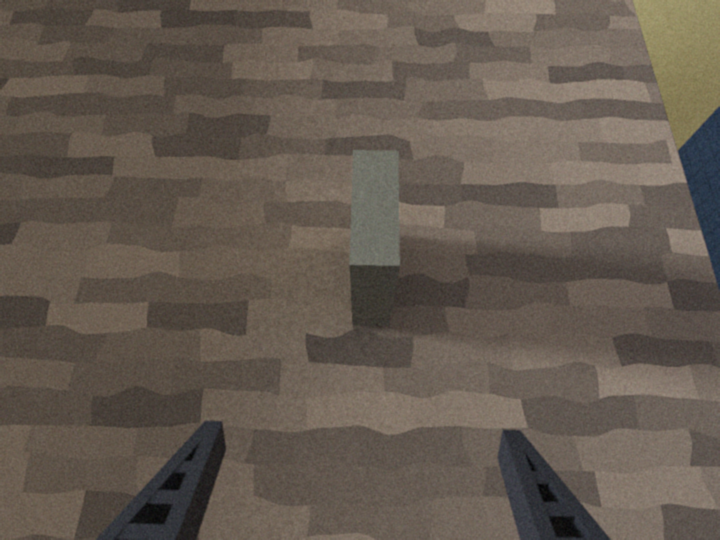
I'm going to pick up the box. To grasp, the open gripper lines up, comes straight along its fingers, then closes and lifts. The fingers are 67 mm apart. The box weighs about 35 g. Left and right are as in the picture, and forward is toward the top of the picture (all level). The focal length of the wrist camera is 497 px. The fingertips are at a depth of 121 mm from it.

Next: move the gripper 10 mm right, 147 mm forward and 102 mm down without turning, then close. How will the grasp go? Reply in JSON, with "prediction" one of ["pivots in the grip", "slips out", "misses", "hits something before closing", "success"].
{"prediction": "success"}

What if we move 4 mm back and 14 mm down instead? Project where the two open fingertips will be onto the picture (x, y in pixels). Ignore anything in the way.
[235, 458] and [488, 465]

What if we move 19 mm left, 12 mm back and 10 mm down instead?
[153, 491] and [420, 499]

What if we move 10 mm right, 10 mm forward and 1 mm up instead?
[267, 393] and [536, 401]

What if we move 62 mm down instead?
[267, 453] and [455, 458]

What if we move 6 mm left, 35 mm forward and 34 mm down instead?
[241, 334] and [442, 340]

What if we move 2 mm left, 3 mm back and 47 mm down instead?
[253, 460] and [459, 466]

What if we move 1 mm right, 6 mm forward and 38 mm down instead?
[260, 429] and [471, 435]

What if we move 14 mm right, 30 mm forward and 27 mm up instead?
[273, 279] and [580, 287]
